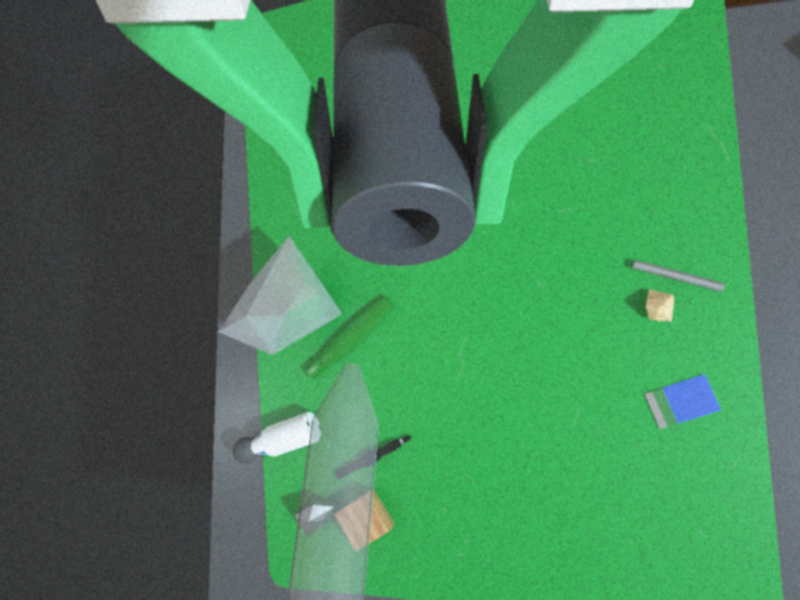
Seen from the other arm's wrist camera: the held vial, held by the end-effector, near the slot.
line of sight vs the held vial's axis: 74 degrees
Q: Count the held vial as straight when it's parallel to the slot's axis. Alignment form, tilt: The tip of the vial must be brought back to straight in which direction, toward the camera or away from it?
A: The tip must be brought back 3° away from the camera.
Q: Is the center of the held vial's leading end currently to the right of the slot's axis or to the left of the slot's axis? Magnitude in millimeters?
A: left, 10.3 mm
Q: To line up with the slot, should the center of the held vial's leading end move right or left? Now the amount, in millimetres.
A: right, 10.3 mm
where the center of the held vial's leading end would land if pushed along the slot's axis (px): (350, 242)
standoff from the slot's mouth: 25.2 mm
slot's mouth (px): (404, 230)
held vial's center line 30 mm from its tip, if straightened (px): (353, 558)
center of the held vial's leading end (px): (351, 365)
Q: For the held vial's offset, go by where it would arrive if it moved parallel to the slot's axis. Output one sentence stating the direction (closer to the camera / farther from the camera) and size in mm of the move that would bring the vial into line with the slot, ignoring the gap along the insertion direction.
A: Move it 3.6 mm closer to the camera.
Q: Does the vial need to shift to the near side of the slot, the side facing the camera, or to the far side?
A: near
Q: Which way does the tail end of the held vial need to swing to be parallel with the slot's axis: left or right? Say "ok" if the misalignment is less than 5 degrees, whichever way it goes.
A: right
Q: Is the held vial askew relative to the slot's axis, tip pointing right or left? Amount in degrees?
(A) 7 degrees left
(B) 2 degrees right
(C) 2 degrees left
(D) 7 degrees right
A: D
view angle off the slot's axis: 56 degrees
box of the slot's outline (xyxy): [368, 208, 439, 249]
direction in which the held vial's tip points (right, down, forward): [0.07, -0.92, 0.40]
